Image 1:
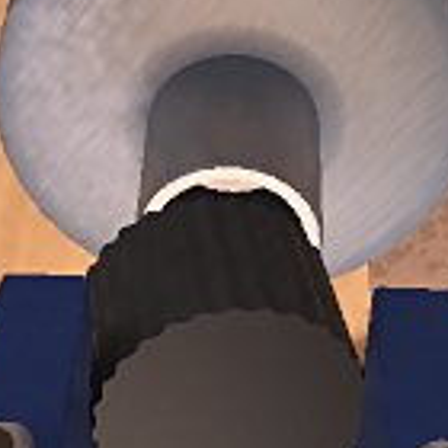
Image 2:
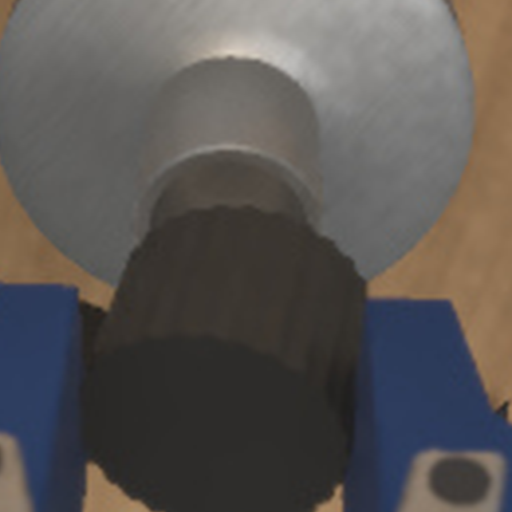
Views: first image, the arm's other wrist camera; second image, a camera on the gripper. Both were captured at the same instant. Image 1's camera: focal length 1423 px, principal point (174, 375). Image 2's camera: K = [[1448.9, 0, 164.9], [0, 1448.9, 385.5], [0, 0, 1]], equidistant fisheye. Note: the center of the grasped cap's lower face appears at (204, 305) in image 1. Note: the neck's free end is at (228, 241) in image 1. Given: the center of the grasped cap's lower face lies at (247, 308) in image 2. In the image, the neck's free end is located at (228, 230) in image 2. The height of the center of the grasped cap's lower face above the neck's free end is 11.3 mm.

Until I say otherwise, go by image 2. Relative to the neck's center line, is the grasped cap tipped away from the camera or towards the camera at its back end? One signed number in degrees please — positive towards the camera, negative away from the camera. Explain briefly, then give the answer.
Leading end at (247, 308)
10 mm back along its center line: (226, 381)
If it were straight, that would be at (246, 374)
The difference has a component of 8.4 px away from the camera
At about 8.82 px/mm, that's 8.4 / 8.82 = 1.0 mm
Its back end leans asin(1.0 / 10) = 6° that way, so its leading end points towards the camera
Final answer: -6

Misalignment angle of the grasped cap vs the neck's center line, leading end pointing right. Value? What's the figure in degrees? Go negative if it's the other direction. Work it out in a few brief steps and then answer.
Leading end at (247, 308)
10 mm back along its center line: (226, 381)
If it were straight, that would be at (246, 374)
The difference has a component of 20.0 px left
At about 11.28 px/mm, that's 20.0 / 11.28 = 1.8 mm
Its back end leans asin(1.8 / 10) = 10° that way, so its leading end points right
Final answer: 10

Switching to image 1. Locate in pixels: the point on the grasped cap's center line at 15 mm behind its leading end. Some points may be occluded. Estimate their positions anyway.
(228, 404)

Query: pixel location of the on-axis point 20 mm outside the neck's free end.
(222, 379)

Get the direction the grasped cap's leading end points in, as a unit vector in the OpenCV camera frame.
[-0.12, -0.62, 0.77]

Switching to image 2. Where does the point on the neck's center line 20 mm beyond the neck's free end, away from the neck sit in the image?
(224, 352)

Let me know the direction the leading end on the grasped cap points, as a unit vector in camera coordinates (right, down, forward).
[0.23, -0.69, 0.69]

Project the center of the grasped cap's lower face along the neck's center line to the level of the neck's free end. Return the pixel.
(248, 242)

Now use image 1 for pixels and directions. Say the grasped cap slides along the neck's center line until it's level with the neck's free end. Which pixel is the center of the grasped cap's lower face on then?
(208, 230)

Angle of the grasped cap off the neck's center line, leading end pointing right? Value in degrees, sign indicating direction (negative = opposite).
-10

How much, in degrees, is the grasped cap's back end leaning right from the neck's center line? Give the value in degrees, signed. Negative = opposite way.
10

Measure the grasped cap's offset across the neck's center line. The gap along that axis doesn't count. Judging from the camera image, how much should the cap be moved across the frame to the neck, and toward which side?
2.0 mm toward the right

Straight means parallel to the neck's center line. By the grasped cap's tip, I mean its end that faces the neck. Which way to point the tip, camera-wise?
Toward the camera.

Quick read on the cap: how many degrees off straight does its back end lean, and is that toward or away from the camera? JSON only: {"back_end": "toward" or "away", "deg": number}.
{"back_end": "toward", "deg": 6}
